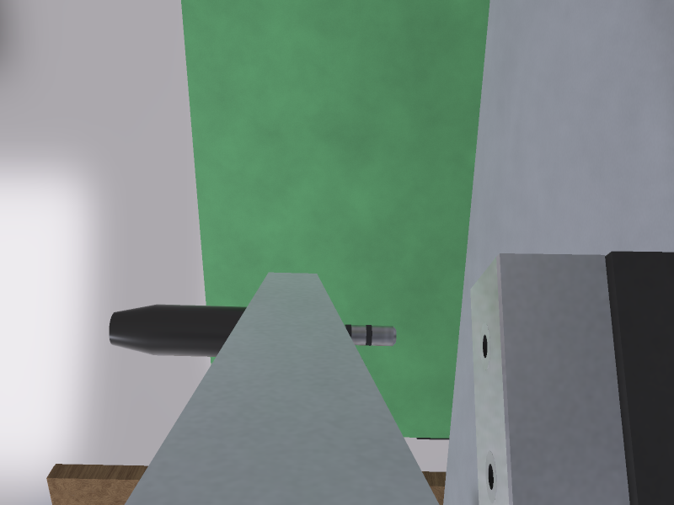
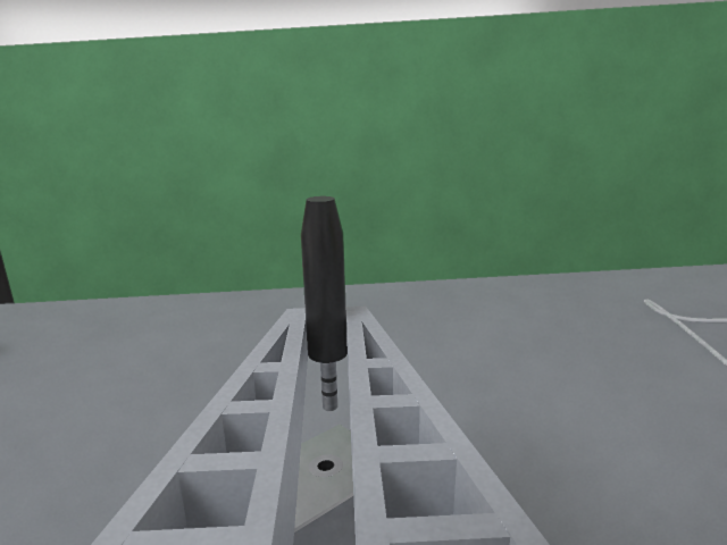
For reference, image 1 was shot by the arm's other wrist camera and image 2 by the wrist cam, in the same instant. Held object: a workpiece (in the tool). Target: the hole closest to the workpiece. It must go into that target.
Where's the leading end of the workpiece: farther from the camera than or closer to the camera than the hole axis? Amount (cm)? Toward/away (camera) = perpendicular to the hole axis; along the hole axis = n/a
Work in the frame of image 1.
0.20 cm closer
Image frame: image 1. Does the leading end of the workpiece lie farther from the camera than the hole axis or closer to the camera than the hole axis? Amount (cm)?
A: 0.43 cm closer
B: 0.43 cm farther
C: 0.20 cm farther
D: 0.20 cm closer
D
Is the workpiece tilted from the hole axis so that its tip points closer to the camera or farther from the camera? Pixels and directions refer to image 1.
farther
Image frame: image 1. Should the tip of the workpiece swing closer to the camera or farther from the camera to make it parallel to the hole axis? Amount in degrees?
3.3° closer
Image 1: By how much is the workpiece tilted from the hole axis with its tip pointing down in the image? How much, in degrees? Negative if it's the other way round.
0.5
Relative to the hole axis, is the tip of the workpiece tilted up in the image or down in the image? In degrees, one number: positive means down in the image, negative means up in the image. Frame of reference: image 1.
0.5
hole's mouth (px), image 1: (485, 346)
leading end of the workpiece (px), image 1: (395, 336)
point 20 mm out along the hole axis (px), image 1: (370, 344)
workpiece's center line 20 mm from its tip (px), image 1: (279, 332)
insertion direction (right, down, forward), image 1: [1.00, 0.01, -0.02]
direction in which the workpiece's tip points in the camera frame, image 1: [1.00, 0.03, 0.04]
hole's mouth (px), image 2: (325, 465)
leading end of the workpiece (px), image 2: (330, 408)
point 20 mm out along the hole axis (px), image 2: (318, 390)
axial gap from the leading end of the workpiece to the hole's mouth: 1.58 cm
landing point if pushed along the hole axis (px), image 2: (335, 467)
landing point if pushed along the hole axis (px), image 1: (487, 337)
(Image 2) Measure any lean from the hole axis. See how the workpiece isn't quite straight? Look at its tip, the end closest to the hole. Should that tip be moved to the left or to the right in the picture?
Right
